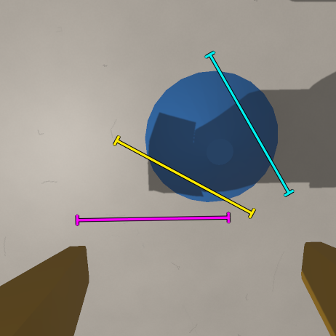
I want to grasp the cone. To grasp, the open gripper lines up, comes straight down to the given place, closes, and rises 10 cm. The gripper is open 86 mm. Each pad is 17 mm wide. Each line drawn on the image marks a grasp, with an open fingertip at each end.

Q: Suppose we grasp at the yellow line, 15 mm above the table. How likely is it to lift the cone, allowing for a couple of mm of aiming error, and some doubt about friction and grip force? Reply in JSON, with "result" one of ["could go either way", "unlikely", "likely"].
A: {"result": "unlikely"}
